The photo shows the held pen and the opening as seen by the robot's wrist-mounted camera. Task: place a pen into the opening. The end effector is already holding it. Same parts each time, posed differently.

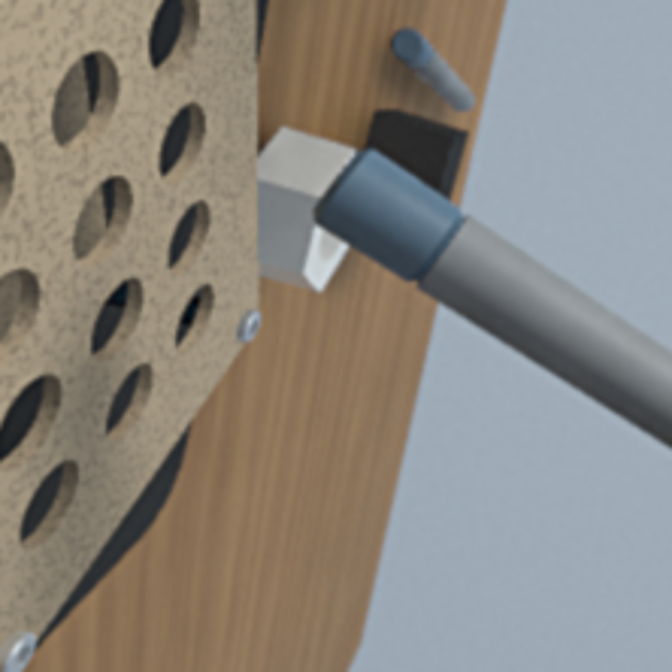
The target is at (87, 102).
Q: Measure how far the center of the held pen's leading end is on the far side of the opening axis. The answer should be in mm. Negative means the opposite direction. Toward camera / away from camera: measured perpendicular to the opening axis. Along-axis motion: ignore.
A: 3.7
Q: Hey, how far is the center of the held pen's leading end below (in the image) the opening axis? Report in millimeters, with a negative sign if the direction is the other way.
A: 0.5
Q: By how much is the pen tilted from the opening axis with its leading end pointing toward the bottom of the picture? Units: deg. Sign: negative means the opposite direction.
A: -18
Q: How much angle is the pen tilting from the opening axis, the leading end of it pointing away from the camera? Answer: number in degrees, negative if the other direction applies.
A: -11
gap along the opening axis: 23.8 mm

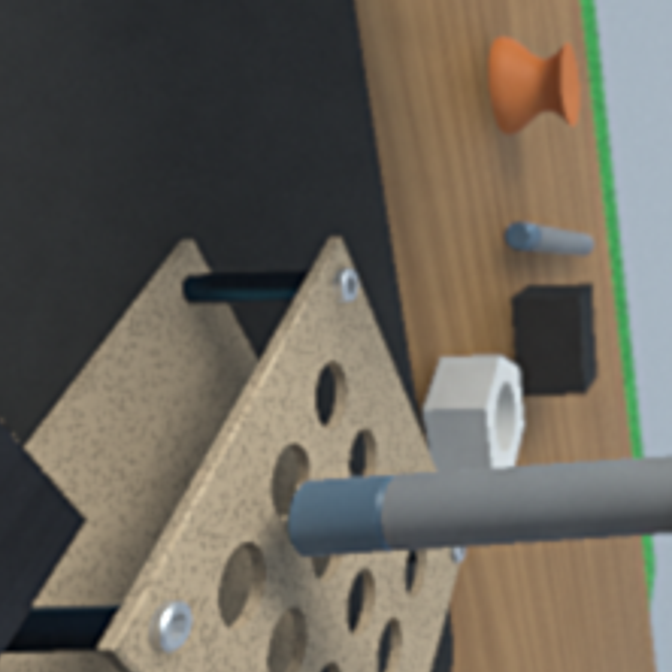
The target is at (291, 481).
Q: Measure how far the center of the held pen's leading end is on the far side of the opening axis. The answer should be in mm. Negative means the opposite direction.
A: -4.7
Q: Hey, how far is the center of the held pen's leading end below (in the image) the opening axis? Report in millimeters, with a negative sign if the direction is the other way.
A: 5.1
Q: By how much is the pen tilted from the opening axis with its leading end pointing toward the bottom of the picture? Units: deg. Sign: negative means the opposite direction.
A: 2
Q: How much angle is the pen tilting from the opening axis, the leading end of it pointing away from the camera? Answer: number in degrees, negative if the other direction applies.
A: 2
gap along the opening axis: 4.5 mm

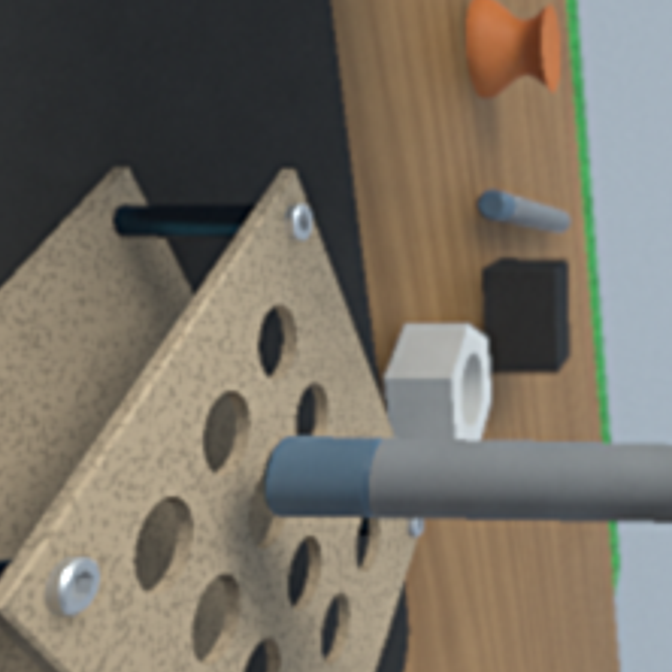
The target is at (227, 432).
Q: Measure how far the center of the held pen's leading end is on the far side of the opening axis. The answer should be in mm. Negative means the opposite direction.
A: 2.6
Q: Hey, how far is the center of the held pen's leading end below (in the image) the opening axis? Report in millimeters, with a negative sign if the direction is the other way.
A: 5.4
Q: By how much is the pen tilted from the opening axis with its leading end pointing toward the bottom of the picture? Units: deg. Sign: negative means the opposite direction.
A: -1
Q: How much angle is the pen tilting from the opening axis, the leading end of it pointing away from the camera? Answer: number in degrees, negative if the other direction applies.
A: -3
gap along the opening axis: 5.5 mm

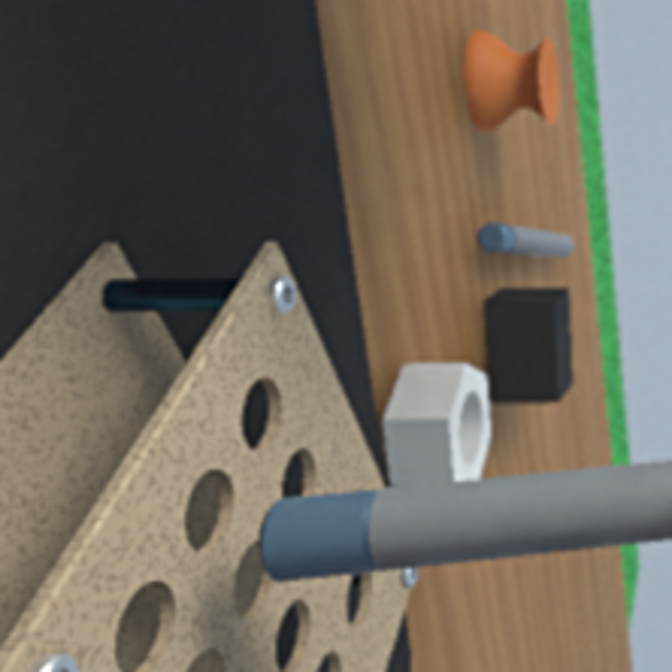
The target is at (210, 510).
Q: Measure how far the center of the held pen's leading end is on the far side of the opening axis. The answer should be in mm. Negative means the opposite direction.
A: -3.2
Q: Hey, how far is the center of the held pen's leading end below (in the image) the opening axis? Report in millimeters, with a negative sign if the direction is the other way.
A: 3.8
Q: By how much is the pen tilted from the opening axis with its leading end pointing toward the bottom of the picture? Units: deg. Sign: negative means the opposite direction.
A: 5
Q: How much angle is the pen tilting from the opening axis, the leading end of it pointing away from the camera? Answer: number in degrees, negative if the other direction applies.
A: -5
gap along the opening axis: 10.2 mm

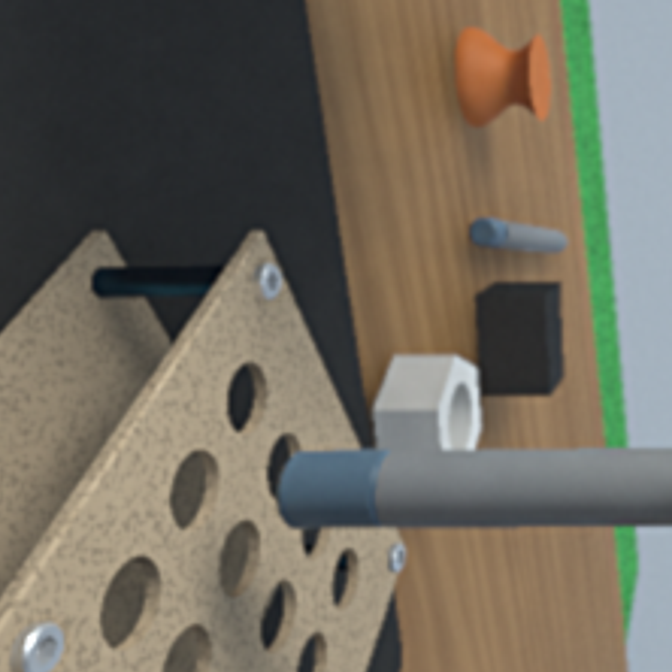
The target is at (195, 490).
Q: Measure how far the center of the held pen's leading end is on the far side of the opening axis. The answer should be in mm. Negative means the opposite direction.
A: 0.0
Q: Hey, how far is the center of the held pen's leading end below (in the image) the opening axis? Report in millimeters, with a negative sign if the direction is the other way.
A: 0.0
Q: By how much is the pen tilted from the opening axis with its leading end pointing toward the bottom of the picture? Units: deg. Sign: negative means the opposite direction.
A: 0
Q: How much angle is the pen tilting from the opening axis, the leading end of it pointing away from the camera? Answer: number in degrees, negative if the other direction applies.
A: 0
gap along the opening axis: 12.8 mm

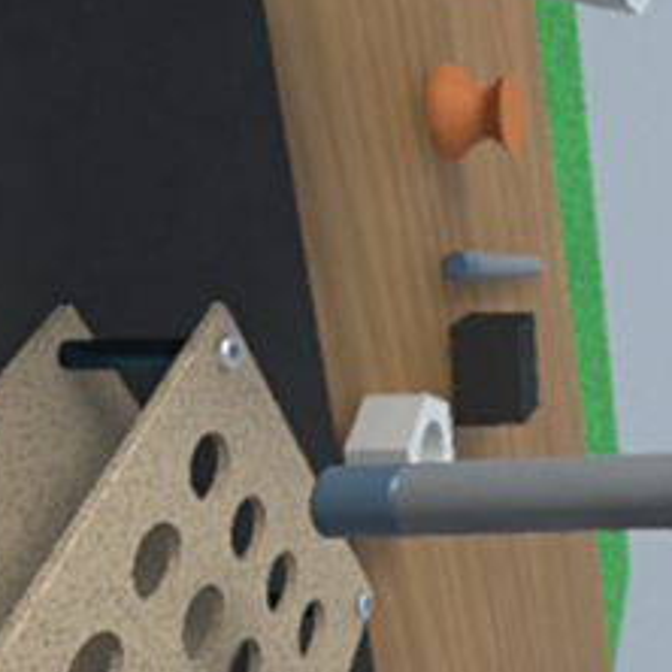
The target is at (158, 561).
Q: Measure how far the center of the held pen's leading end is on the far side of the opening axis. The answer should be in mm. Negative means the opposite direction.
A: 1.5
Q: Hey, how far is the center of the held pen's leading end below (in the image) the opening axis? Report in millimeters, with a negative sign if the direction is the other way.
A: -7.7
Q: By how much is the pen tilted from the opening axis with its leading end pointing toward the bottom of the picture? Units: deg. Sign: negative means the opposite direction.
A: 1
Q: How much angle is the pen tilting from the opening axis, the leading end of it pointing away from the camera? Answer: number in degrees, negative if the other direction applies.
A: 9
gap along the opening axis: 21.7 mm
